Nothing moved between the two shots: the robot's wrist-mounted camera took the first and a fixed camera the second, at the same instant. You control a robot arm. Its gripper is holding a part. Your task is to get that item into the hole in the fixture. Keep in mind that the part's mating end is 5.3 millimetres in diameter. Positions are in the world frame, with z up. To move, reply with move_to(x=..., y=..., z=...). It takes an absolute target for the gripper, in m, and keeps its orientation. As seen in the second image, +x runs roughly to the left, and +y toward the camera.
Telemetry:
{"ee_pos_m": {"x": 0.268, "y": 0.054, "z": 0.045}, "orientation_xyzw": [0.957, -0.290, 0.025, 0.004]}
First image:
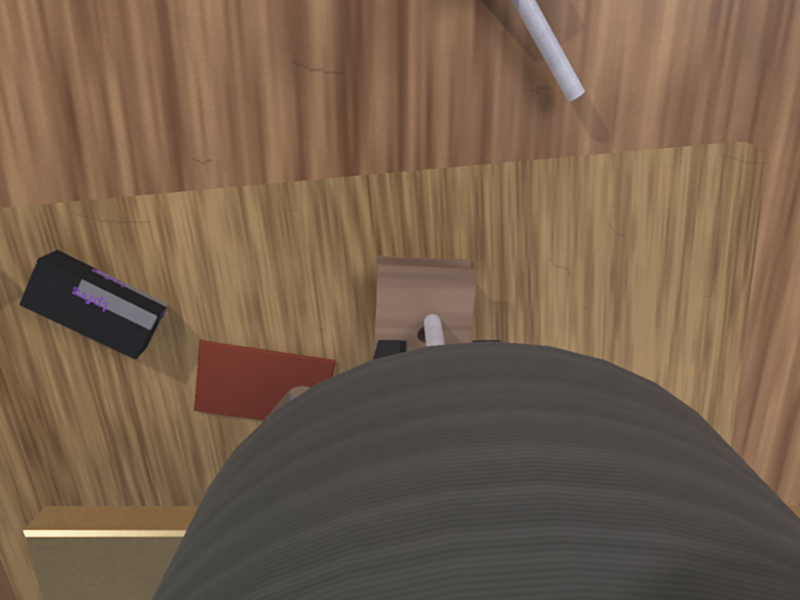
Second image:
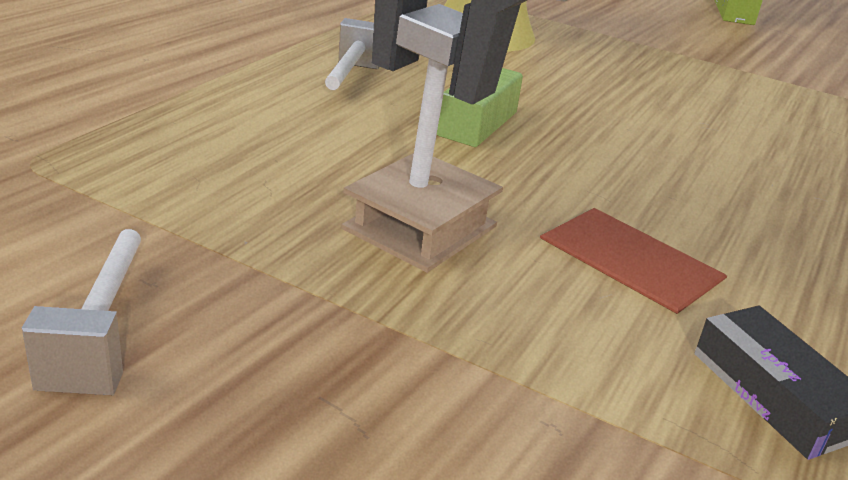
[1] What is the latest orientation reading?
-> [0.957, -0.290, 0.025, 0.004]

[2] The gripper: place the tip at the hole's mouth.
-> move_to(x=0.264, y=0.051, z=0.045)
